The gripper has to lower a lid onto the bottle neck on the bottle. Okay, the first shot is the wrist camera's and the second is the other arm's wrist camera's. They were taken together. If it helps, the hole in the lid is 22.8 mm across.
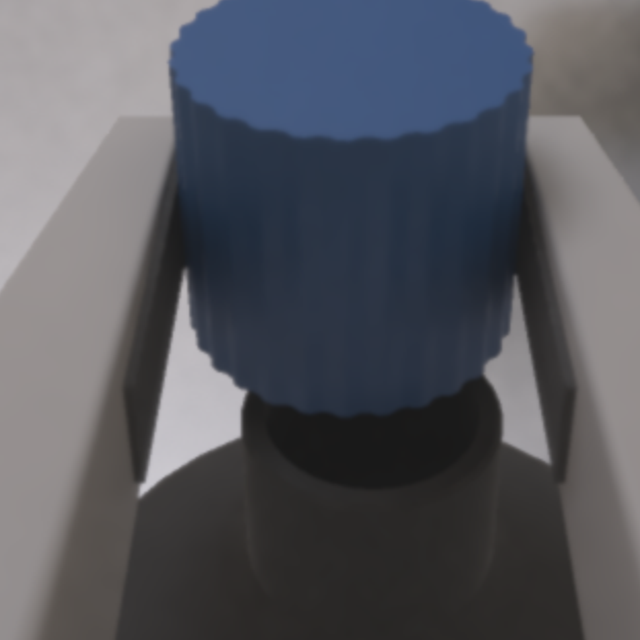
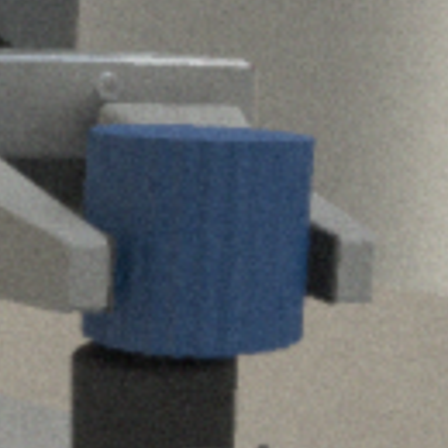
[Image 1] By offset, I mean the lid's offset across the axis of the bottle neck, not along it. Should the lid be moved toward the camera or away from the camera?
toward the camera
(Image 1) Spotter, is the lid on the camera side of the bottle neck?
No
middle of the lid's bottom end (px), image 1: [350, 305]
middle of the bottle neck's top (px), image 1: [371, 409]
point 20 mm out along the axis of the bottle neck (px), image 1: [374, 199]
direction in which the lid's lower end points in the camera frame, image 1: [0.00, 0.85, 0.53]
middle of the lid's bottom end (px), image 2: [191, 333]
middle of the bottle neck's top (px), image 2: [154, 352]
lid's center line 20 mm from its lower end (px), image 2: [199, 165]
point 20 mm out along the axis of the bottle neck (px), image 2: [161, 191]
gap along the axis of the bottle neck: 0.0039 m
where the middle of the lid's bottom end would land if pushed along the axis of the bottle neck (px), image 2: [190, 365]
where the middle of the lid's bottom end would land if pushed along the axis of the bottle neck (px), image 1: [350, 342]
